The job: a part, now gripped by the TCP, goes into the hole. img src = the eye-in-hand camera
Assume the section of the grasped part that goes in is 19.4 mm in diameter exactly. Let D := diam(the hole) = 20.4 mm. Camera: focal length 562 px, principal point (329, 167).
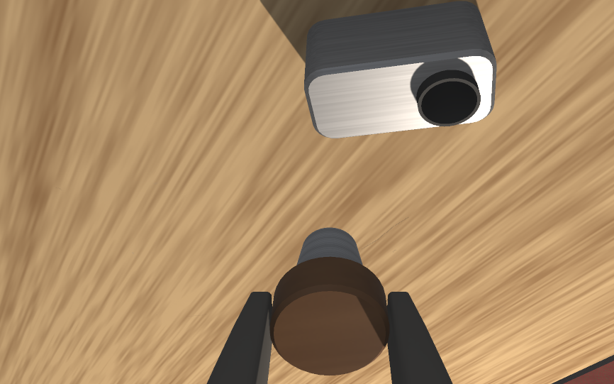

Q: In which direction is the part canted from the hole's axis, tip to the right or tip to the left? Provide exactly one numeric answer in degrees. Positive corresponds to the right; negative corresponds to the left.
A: -3.4

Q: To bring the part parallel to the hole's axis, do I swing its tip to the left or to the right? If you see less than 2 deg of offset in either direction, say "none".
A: Right
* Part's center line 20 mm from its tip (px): (329, 299)
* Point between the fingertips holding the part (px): (329, 311)

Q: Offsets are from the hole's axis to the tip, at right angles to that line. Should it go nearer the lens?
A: No
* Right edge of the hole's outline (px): (477, 100)
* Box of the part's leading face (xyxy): [302, 227, 357, 273]

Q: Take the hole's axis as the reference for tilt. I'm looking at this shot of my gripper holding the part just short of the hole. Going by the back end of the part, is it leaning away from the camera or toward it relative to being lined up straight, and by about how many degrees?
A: Toward the camera, 18.8°

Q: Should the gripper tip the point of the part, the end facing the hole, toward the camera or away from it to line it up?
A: Toward the camera
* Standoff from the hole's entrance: 0.0700 m
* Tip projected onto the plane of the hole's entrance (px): (331, 90)
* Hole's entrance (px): (449, 103)
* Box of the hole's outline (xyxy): [421, 81, 477, 123]
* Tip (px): (329, 250)
